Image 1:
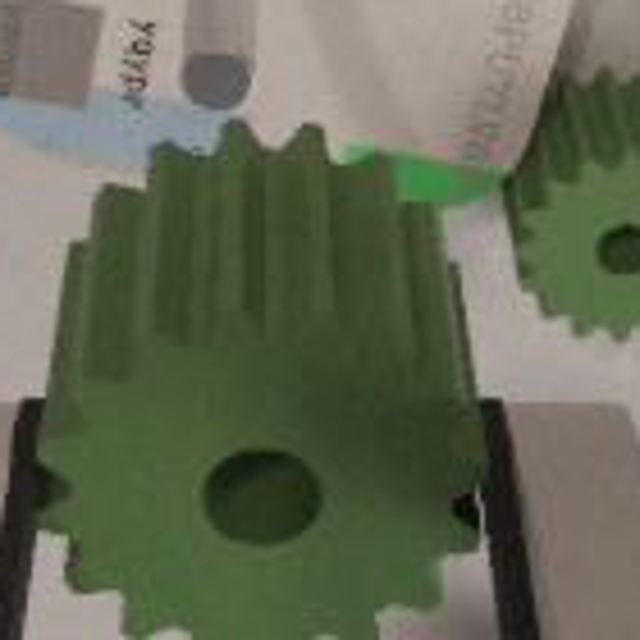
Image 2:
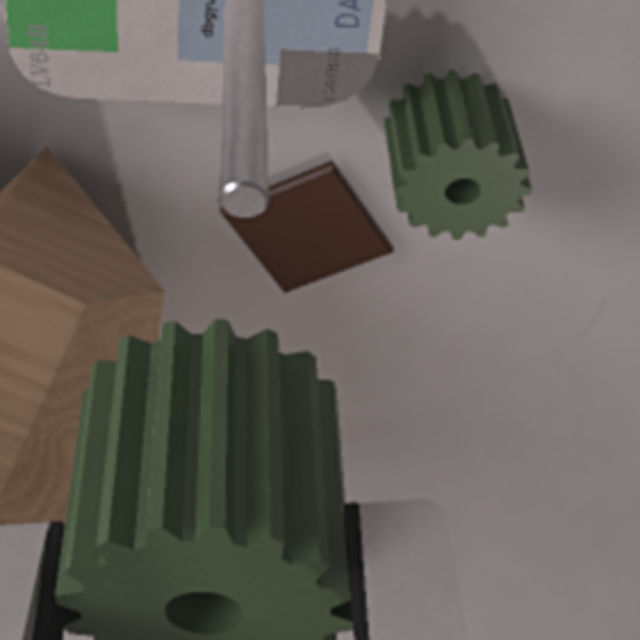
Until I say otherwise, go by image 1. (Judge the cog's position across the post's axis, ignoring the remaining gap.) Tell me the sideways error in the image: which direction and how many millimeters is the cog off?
Right, 3.2 mm
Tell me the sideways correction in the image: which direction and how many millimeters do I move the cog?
Left, 3.2 mm
